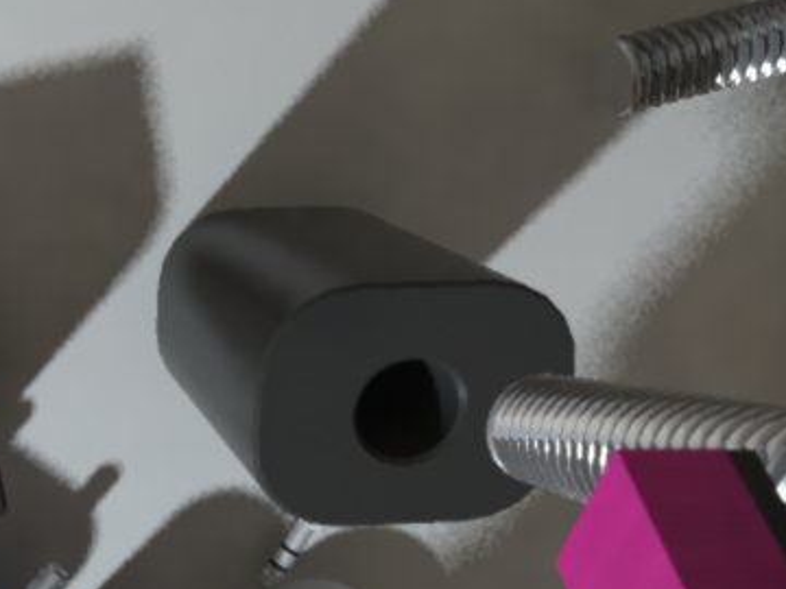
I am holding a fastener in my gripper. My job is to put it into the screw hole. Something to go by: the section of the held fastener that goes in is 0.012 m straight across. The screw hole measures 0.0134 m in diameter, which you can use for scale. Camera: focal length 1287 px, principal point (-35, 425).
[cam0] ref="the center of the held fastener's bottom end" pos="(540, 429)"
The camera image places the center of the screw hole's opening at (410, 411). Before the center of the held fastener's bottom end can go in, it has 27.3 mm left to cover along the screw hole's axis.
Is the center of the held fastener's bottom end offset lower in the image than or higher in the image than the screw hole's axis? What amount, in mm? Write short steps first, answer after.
Tip at (540, 429), screw hole at (410, 411)
Gap along the axis ≈ 27.3 mm
Pushed straight in, it lands at (430, 357)
Its miss has a component of 53.9 px up in the image
Scale that way ≈ 7.66 px/mm
Offset = 53.9 / 7.66 = 7.0 mm
Final answer: higher, 7.0 mm

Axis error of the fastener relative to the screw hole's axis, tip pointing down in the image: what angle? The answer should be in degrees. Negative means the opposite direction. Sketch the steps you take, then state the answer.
Tip at (540, 429)
10 mm back along its center line: (582, 438)
If it were straight, that would be at (592, 462)
The difference has a component of 23.5 px up in the image
At about 9.78 px/mm, that's 23.5 / 9.78 = 2.4 mm
Its tail end leans asin(2.4 / 10) = 14° that way, so its tip points down in the image
Final answer: 14

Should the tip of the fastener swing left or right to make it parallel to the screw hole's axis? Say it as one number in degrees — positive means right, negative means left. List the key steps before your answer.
Tip at (540, 429)
10 mm back along its center line: (582, 438)
If it were straight, that would be at (592, 462)
The difference has a component of 11.6 px left
At about 9.88 px/mm, that's 11.6 / 9.88 = 1.2 mm
Its tail end leans asin(1.2 / 10) = 7° that way, so its tip points right
Final answer: -7
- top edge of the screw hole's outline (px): (416, 360)
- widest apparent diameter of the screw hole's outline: 109 px
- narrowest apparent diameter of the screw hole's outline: 93 px
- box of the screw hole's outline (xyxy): [358, 360, 461, 460]
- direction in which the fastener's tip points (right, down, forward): [0.04, -0.09, 1.00]
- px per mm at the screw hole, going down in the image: 7.6
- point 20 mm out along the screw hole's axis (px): (482, 467)
